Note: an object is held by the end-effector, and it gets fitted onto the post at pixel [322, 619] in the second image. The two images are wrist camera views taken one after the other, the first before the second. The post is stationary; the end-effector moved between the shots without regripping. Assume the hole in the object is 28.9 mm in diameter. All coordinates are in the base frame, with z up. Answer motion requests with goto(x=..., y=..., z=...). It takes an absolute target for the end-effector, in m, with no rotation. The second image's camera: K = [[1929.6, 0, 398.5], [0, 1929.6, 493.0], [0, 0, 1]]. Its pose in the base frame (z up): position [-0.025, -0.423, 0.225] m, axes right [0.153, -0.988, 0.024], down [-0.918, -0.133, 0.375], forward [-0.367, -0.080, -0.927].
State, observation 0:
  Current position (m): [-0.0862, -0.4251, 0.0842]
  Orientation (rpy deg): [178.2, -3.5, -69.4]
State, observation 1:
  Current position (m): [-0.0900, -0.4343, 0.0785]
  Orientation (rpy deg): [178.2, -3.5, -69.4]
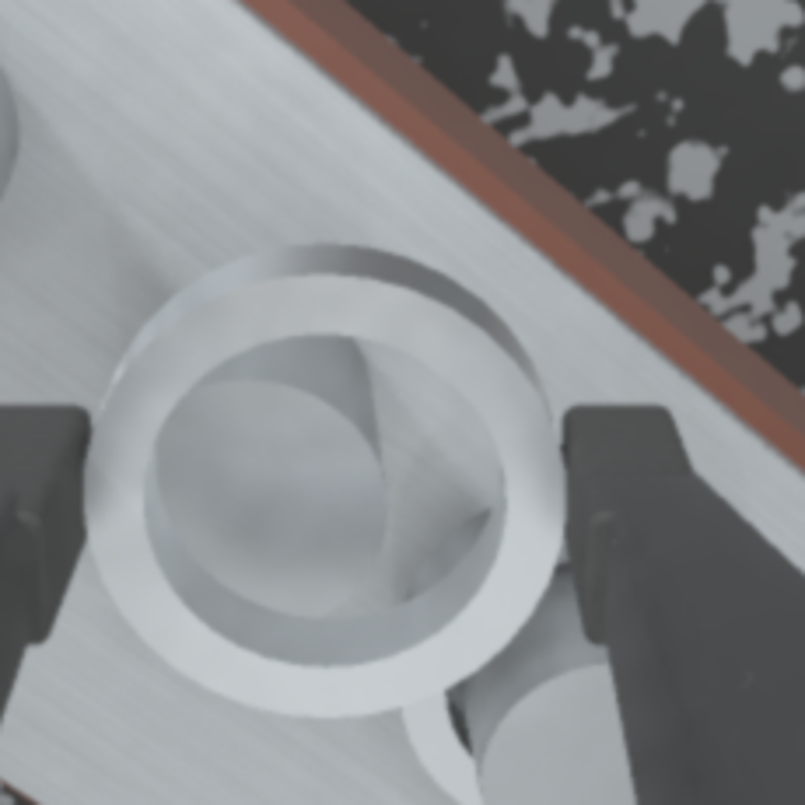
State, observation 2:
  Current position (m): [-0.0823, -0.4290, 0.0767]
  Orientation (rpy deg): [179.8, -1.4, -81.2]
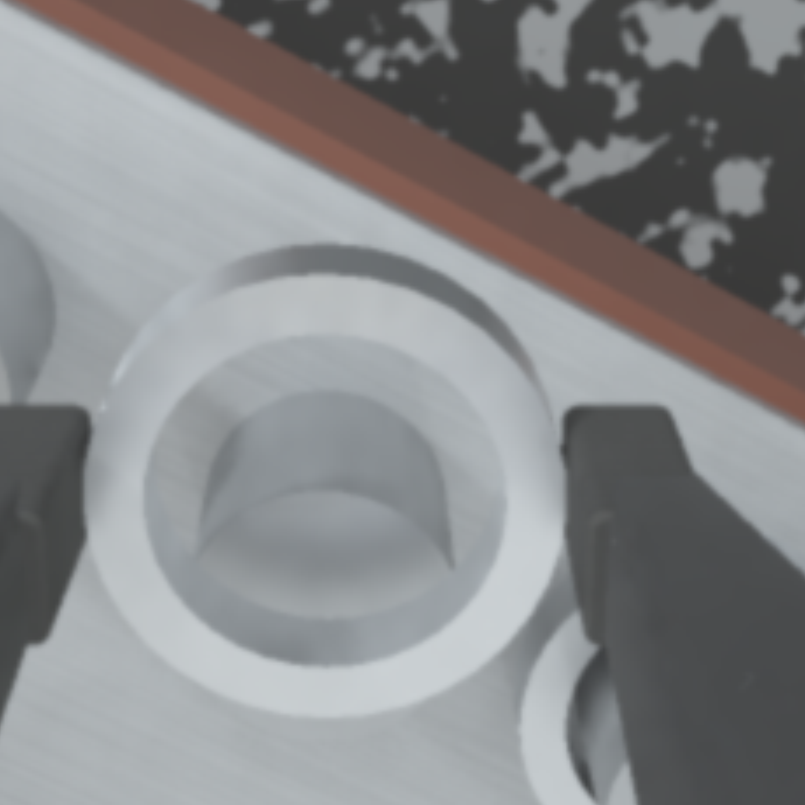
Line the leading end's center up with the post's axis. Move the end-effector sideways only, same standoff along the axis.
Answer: goto(x=-0.1005, y=-0.4310, z=0.0767)
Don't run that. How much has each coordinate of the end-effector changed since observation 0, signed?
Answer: [0.0039, -0.0039, -0.0075]
